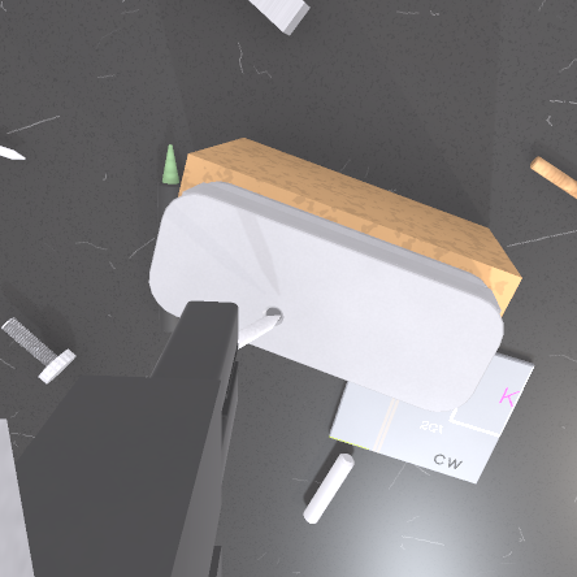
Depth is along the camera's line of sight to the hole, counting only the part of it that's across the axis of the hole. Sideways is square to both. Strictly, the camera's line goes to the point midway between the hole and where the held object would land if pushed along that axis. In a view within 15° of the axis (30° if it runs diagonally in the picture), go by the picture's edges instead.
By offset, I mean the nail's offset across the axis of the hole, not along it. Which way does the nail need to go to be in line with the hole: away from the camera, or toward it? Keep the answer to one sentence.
It needs to go away from the camera.
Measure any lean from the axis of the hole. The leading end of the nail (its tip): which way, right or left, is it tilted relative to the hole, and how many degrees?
Right, 20.0°
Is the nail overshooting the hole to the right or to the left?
right
